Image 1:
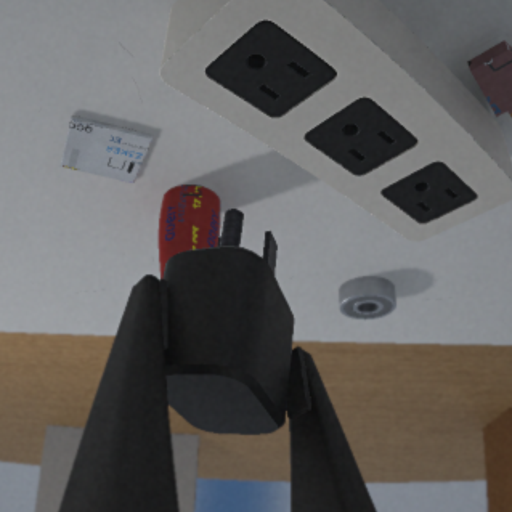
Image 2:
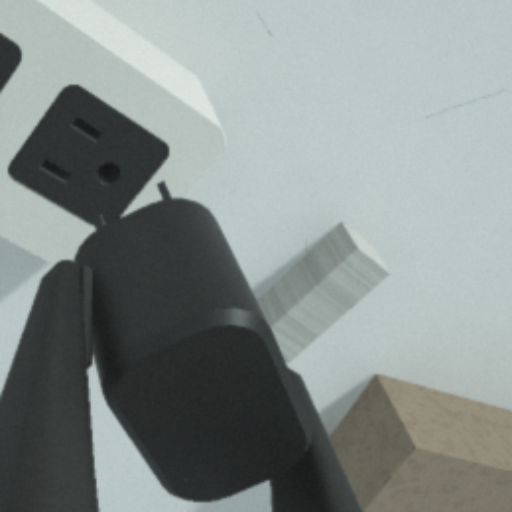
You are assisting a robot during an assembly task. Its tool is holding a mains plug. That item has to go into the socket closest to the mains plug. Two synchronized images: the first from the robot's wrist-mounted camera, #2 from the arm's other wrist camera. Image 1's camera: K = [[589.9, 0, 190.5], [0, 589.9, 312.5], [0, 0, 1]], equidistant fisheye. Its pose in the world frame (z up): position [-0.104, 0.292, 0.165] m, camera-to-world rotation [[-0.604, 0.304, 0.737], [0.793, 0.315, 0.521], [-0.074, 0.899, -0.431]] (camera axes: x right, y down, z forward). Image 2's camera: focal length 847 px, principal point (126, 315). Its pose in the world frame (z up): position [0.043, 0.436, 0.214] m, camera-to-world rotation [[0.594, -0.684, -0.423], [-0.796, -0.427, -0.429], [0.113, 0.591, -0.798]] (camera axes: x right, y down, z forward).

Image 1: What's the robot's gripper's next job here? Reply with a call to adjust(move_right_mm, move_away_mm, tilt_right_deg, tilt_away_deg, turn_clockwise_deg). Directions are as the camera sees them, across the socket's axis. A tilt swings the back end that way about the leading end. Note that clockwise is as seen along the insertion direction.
adjust(7.5, -9.2, 4, 4, -30)
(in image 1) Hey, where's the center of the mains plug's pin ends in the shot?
(242, 227)
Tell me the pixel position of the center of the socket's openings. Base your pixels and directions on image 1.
(271, 72)
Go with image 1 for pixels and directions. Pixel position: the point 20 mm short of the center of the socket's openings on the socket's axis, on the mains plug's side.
(272, 120)
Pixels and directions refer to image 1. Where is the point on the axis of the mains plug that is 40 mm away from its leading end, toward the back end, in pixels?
(222, 372)
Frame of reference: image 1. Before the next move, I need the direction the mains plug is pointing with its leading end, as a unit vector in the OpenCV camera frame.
[0.15, -0.86, 0.48]
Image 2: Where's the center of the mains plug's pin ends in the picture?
(144, 230)
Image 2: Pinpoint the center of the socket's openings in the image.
(89, 161)
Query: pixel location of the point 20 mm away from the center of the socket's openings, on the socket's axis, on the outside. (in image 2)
(96, 202)
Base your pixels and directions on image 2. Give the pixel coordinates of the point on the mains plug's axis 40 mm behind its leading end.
(200, 380)
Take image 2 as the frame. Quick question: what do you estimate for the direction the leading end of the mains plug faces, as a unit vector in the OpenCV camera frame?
[-0.19, -0.63, 0.75]
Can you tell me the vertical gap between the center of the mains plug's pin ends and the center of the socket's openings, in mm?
49.2 mm
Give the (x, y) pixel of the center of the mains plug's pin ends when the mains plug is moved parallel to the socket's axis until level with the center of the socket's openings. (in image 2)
(116, 120)
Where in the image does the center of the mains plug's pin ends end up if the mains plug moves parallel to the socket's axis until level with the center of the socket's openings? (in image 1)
(245, 94)
